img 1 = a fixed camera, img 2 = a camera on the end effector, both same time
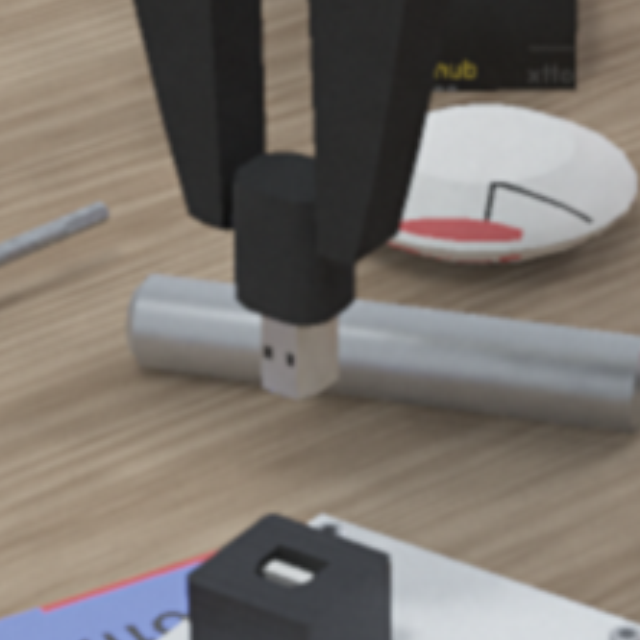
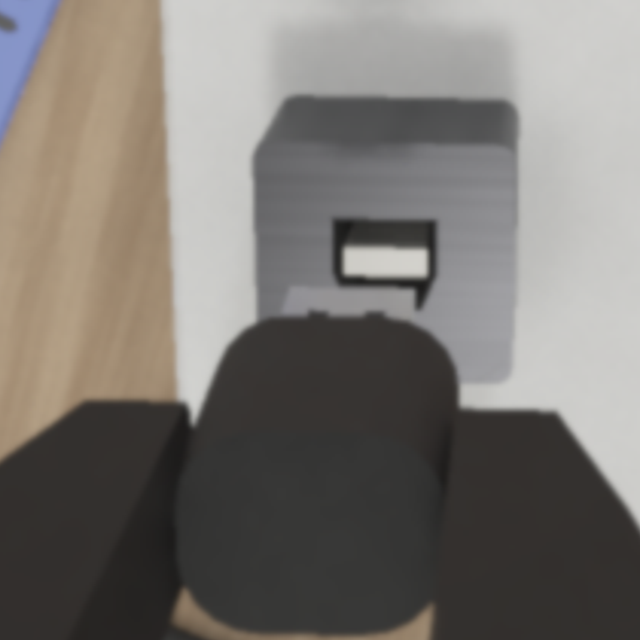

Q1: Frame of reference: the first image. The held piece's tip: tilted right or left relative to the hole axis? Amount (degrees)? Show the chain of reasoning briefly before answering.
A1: Tip at (296, 383)
20 mm back along its center line: (294, 243)
If it were straight, that would be at (291, 242)
The difference has a component of 2.8 px right
At about 8.08 px/mm, that's 2.8 / 8.08 = 0.3 mm
Its back end leans asin(0.3 / 20) = 1° that way, so its tip points left
Answer: Left, 1°
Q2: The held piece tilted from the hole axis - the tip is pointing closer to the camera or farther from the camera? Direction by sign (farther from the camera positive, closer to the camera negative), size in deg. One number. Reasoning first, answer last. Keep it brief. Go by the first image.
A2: Tip at (296, 383)
20 mm back along its center line: (294, 243)
If it were straight, that would be at (291, 242)
The difference has a component of 1.1 px closer to the camera
At about 3.68 px/mm, that's 1.1 / 3.68 = 0.3 mm
Its back end leans asin(0.3 / 20) = 1° that way, so its tip points farther from the camera
Answer: 1
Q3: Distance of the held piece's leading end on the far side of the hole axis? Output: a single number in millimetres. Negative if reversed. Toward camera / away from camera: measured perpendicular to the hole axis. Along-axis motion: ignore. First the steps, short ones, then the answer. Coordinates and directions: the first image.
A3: The first image: tip at (296, 383), hole at (288, 566)
The second image: tip at (353, 339), hole at (384, 265)
Let g be the gap along the axis, d the offset away from the first image's camera, and s the offset to the right in the first image
s ≈ 1.9 mm
In the first image it looks 23.3 mm out along the axis: 0.84 g + 0.54 d = 23.3
In the second image it looks 5.2 mm out along the axis: 0.31 g - 0.6 d - 0.74 s = 5.2
Solving: g = 26.1 mm, d = 2.5 mm
Answer: 2.5
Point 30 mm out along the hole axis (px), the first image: (281, 366)
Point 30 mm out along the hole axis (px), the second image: (347, 406)
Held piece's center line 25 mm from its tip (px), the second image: (318, 500)
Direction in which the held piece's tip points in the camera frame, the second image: [-0.02, -0.32, 0.95]
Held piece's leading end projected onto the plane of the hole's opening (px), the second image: (384, 227)
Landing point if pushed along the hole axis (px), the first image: (302, 555)
